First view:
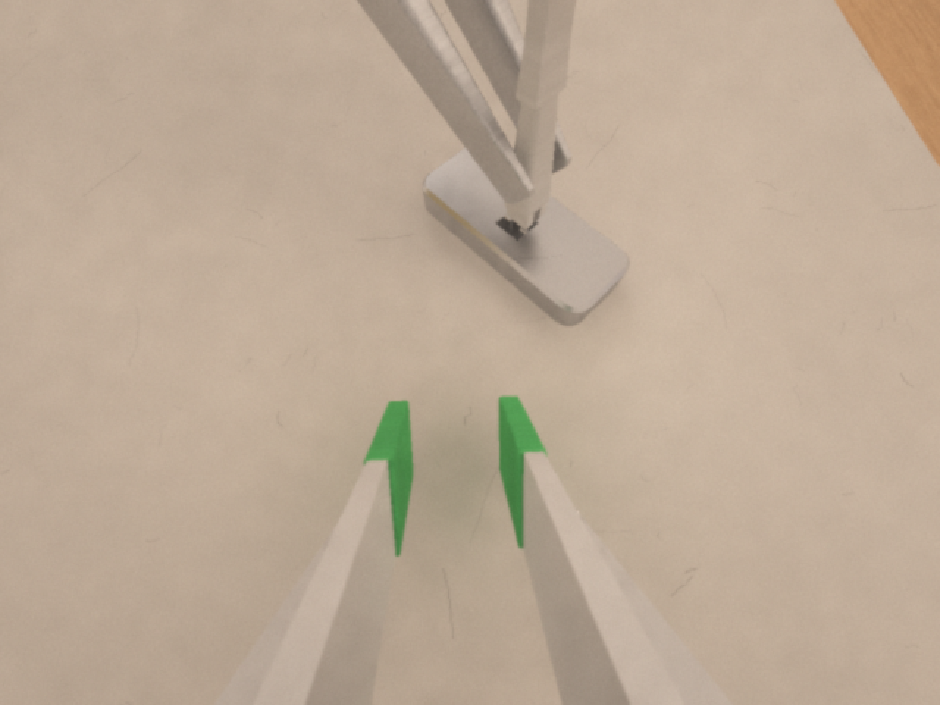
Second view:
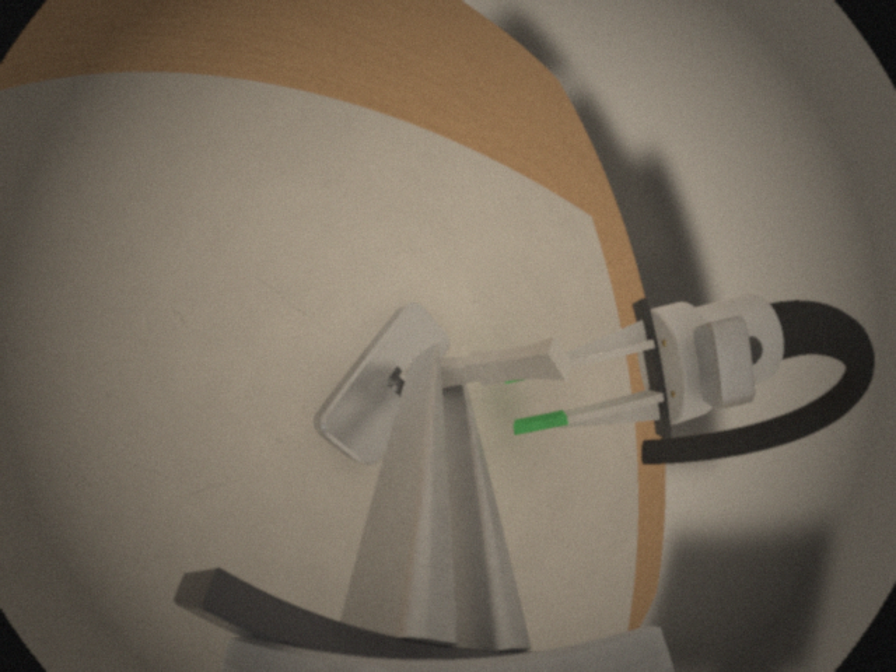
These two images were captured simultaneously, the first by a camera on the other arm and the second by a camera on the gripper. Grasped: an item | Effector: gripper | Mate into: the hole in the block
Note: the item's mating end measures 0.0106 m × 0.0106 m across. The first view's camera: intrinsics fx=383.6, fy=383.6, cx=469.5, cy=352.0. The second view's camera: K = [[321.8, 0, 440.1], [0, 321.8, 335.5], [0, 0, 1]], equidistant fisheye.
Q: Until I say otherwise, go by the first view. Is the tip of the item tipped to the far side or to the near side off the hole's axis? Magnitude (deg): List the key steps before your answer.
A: If it were straight, the item would be seen about 40° from end-on
It's seen about 42° from end-on
Its tail end leans 42 - 40 = 2° to the far side, so its tip points to the near side
So: Near side, 2°
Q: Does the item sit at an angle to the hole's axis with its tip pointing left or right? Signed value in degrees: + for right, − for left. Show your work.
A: Tip at x=525, y=218
50 mm back along its center line: x=541, y=90
If it were straight, that would be at x=548, y=94
The difference has a component of 7.7 px left
At about 3.69 px/mm, that's 7.7 / 3.69 = 2.1 mm
Its tail end leans asin(2.1 / 50) = 2° that way, so its tip points right
So: 2
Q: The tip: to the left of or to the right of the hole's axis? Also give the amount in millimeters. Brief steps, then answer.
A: Tip at x=525, y=218, hole at x=516, y=222
Gap along the axis ≈ 5.4 mm
Pushed straight in, it lands at x=523, y=227
Its miss has a component of 7.5 px right
Scale that way ≈ 2.46 px/mm
Offset = 7.5 / 2.46 = 3.0 mm
So: Right, 3.0 mm
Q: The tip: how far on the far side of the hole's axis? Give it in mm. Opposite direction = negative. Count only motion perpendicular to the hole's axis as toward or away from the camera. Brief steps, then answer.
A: The first view: tip at x=525, y=218, hole at x=516, y=222
The second view: tip at x=408, y=375, hole at x=399, y=381
Let g be the gap along the axis, d the offset away from the first view's camera, and s the offset to the right in the first view
s ≈ 3.1 mm
In the first view it looks 1.9 mm out along the axis: 0.63 g + 0.77 d - 0.01 s = 1.9
In the second view it looks 5.1 mm out along the axis: 0.55 g - 0.82 d + 0.17 s = 5.1
Solving: g = 5.4 mm, d = -1.9 mm
So: -1.9
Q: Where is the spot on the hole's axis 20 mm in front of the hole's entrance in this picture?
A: x=522, y=185
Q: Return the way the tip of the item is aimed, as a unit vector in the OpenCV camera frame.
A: [0.04, 0.38, 0.92]
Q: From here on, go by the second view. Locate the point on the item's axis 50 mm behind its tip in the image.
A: x=478, y=368
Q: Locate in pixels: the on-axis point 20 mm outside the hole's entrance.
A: x=422, y=378
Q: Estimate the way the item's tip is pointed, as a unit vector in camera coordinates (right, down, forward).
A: [-0.62, 0.15, 0.77]
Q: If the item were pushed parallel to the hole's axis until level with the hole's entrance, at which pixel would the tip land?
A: x=403, y=376
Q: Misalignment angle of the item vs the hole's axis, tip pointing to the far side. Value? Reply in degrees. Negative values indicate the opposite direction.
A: 2
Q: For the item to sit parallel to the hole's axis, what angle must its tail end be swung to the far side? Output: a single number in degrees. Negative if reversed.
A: 2
